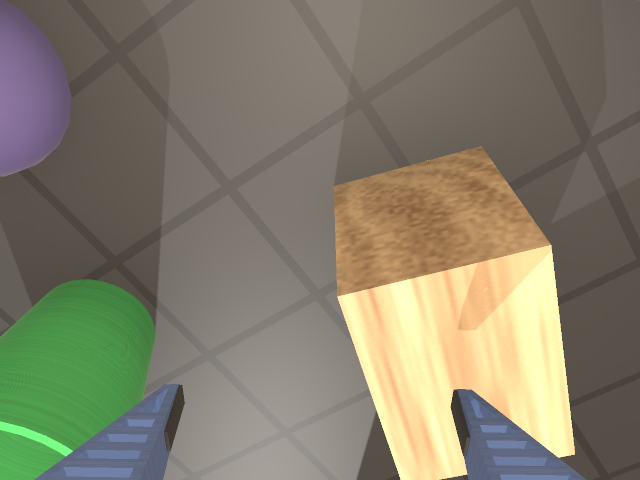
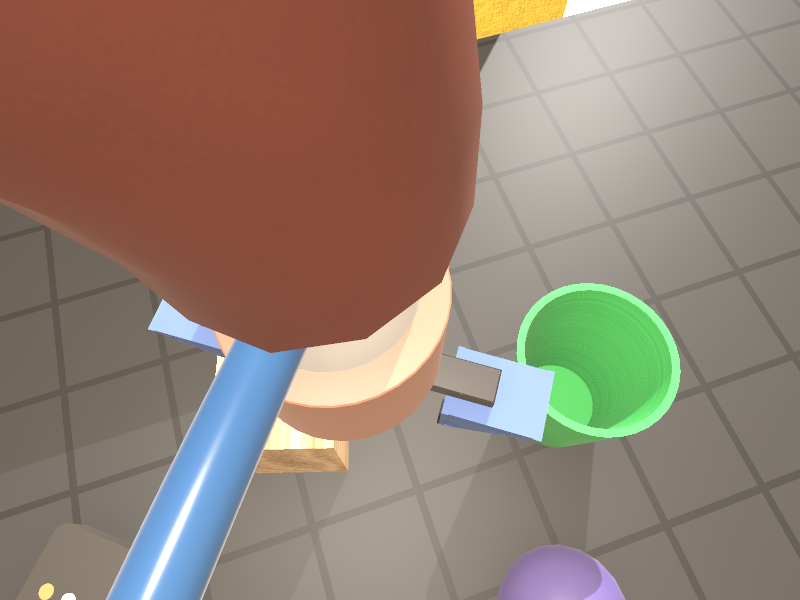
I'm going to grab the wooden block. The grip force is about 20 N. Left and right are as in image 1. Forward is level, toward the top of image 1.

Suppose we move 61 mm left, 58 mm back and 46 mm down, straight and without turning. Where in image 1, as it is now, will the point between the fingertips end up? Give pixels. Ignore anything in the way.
(163, 416)

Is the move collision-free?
No.

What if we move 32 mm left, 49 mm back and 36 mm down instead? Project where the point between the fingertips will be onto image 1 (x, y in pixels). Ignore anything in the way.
(232, 421)

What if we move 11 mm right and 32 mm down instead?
(353, 320)

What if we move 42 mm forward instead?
(317, 260)

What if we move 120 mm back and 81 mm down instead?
(320, 453)

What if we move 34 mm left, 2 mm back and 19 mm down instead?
(203, 352)

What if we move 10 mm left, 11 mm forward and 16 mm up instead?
(271, 410)

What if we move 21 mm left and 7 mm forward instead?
(236, 375)

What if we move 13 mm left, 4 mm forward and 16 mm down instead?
(274, 342)
